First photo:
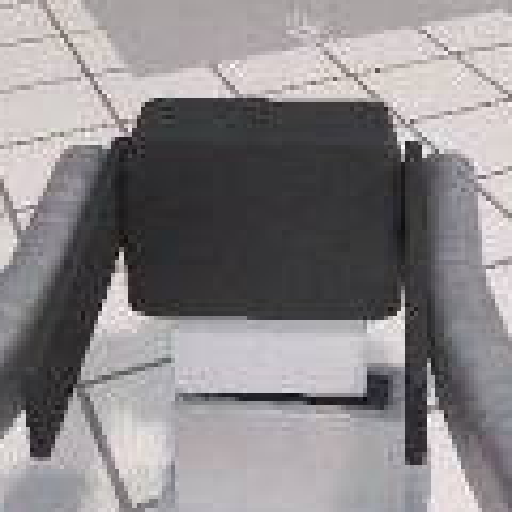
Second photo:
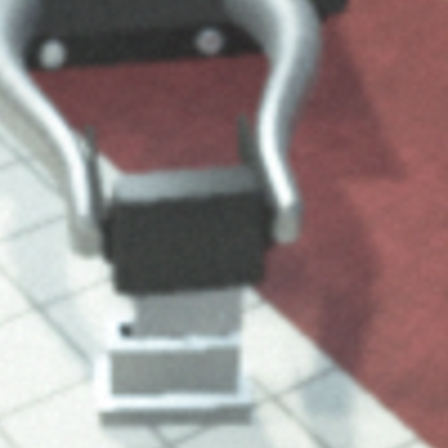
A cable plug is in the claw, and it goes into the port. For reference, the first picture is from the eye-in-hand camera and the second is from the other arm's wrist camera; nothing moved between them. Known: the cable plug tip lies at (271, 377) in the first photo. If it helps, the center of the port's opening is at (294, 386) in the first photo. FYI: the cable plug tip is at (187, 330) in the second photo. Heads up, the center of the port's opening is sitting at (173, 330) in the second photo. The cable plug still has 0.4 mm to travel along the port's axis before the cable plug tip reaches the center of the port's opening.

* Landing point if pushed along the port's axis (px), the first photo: (271, 380)
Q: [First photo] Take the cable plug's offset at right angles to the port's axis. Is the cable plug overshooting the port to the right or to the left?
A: left
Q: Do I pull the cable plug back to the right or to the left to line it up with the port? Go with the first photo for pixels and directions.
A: right
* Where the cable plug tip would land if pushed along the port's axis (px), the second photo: (187, 332)
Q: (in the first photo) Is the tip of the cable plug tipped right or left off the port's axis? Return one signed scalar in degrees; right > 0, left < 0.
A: 0
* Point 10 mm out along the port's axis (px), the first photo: (291, 301)
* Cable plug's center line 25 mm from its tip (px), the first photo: (264, 164)
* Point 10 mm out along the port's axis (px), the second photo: (174, 284)
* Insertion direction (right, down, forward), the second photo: [0.01, 0.78, 0.63]
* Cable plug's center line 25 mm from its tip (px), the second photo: (186, 207)
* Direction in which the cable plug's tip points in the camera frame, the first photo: [-0.02, 0.91, 0.42]
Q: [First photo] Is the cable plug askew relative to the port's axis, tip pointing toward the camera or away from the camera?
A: Away
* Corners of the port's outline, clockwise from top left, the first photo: (204, 364), (393, 375), (389, 409), (192, 397)
